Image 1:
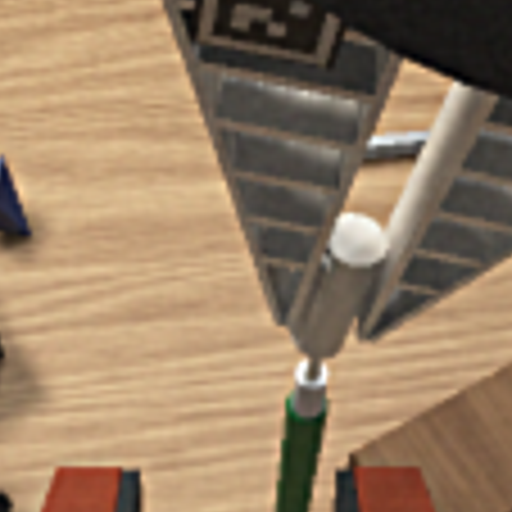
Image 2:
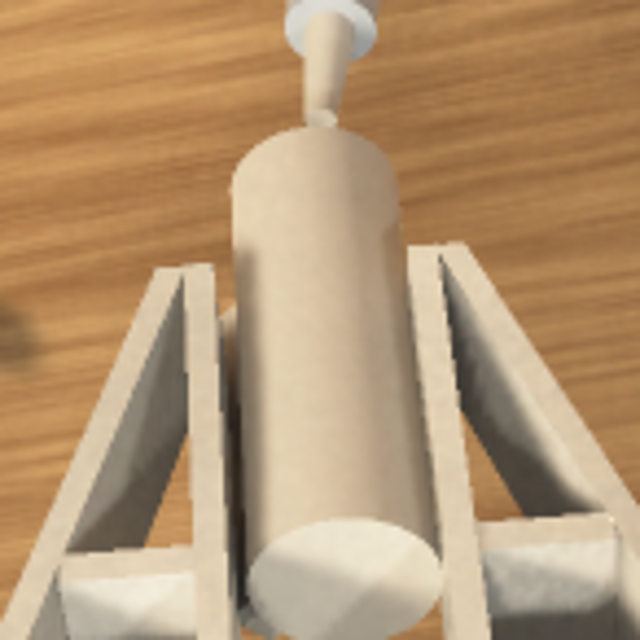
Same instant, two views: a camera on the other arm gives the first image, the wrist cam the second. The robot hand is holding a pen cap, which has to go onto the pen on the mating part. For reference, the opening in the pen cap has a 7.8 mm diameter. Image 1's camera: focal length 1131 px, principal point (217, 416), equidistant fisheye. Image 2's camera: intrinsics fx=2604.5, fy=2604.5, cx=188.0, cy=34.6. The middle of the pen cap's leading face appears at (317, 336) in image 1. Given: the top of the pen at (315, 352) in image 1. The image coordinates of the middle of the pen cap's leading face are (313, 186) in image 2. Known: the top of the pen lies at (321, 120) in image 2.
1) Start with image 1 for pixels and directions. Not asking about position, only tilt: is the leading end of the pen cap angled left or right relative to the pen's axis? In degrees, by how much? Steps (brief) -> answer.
Leading end at (317, 336)
30 mm back along its center line: (356, 240)
If it were straight, that would be at (331, 241)
The difference has a component of 24.4 px right
At about 6.41 px/mm, that's 24.4 / 6.41 = 3.8 mm
Its rear end leans asin(3.8 / 30) = 7° that way, so its leading end points left
So: left, 7 degrees
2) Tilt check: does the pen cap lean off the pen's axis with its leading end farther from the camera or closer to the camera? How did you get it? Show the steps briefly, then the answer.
If it were straight, the pen cap would be seen about 30° from end-on
It's seen about 33° from end-on
Its rear end leans 33 - 30 = 3° farther from the camera, so its leading end points closer to the camera
So: closer
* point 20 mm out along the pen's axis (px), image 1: (323, 295)
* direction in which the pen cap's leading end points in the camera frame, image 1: [-0.13, 0.44, 0.89]
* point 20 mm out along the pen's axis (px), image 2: (295, 364)
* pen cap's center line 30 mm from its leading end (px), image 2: (345, 581)
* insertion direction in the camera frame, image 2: [0.11, -0.66, 0.75]
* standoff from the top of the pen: 5.9 mm
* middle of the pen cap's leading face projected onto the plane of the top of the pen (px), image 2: (320, 119)
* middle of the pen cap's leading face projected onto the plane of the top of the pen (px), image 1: (315, 352)
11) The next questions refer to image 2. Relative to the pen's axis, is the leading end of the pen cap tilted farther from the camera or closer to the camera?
farther
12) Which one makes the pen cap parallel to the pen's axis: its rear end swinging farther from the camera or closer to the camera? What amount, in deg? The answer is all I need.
farther, 3 degrees
